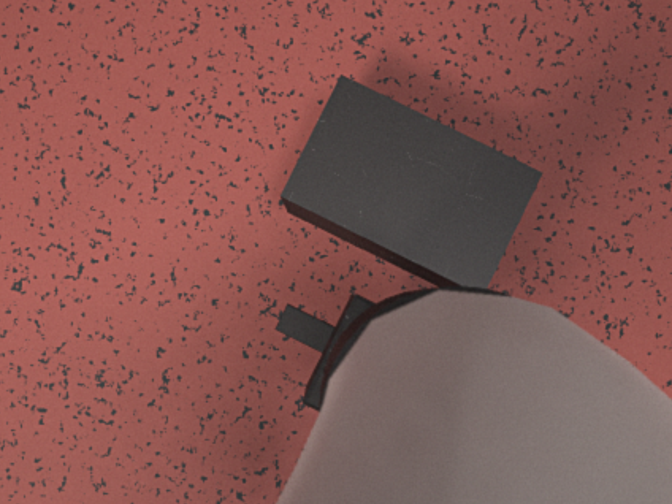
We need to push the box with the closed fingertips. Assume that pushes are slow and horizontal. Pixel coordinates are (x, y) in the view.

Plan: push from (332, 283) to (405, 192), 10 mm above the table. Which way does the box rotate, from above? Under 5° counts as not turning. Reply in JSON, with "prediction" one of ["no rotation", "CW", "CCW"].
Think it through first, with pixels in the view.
In the view, it goes mostly up.
The center of mass is at (404, 194). Projected to the push's height, it's at (400, 199).
The push's line passes through the center of mass.
Pushing up, through the center of mass, slides it with almost no turn.
Answer: {"prediction": "no rotation"}
